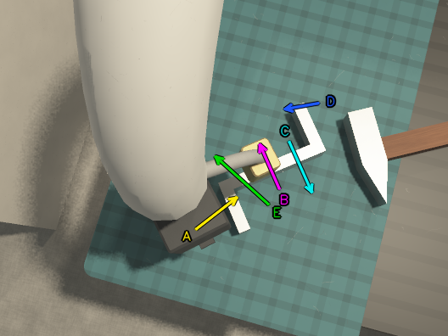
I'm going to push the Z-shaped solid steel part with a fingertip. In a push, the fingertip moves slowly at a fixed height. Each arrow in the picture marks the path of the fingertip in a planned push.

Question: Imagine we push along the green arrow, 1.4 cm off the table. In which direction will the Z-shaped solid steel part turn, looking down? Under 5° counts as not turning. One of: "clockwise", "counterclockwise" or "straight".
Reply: clockwise
